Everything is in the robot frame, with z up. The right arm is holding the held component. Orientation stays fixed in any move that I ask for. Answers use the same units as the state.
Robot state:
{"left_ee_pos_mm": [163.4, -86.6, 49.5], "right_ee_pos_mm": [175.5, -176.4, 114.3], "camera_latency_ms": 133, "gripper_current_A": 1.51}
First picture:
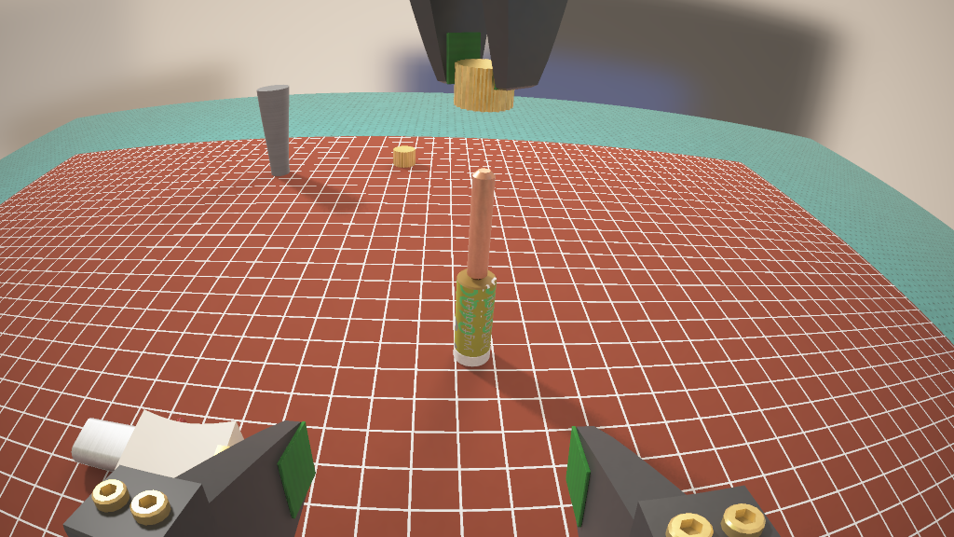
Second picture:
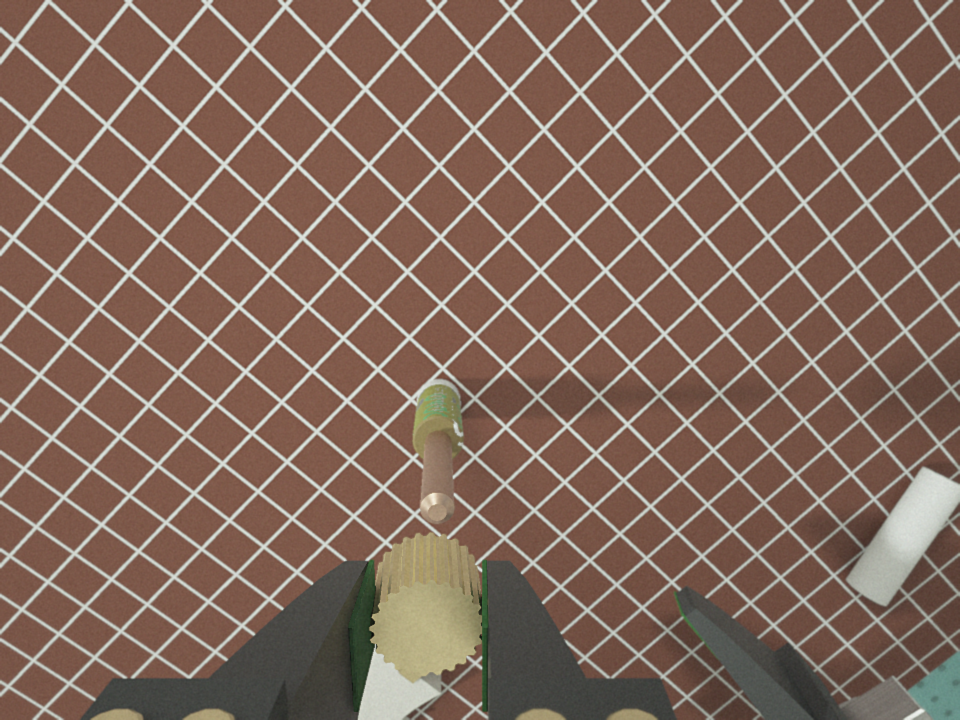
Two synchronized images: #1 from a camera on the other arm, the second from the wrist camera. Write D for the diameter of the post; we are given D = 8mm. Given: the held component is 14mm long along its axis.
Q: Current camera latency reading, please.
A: 133 ms
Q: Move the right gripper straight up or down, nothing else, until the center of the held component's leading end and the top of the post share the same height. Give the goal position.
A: [175.5, -176.4, 91.2]
